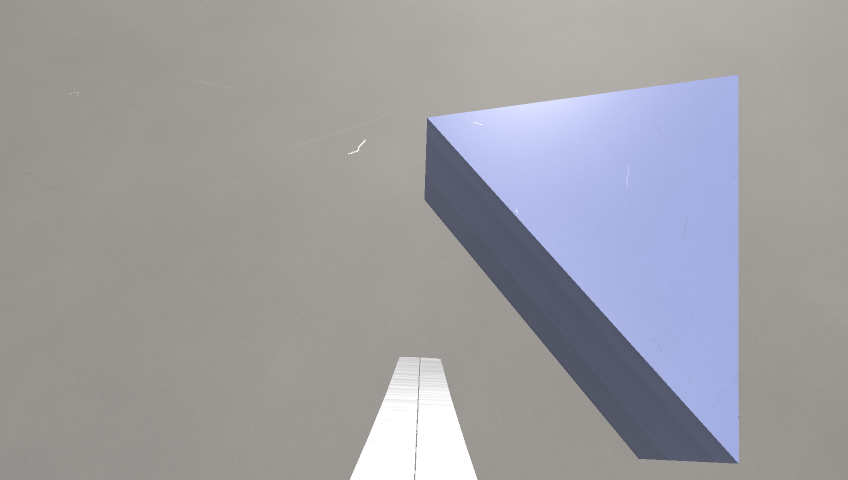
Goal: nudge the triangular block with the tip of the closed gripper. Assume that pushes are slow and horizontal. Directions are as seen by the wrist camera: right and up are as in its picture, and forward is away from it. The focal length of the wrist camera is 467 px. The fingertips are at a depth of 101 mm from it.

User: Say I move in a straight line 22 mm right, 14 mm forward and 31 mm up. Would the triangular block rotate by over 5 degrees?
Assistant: Yes
